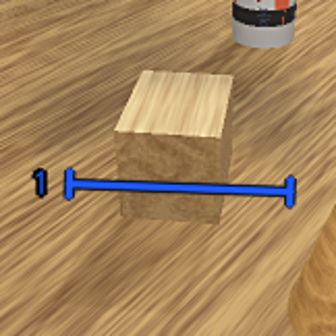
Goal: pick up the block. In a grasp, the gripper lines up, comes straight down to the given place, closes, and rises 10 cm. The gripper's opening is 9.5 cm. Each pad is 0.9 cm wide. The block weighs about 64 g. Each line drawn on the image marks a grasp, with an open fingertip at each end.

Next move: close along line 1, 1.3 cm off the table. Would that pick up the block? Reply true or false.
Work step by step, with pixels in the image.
Open fingertips: (69, 183) and (290, 191)
Way in: clear.
The fingers overlap it by 3.0 cm from their tips.
Width at the pads: 4.2 cm
Once gripped, the pads press on it head-on.
Weight: about 64 g
Center of mass: (179, 143), 2.2 cm horizontally from the middle of where it's gripped
The pads can hold that.
Answer: true
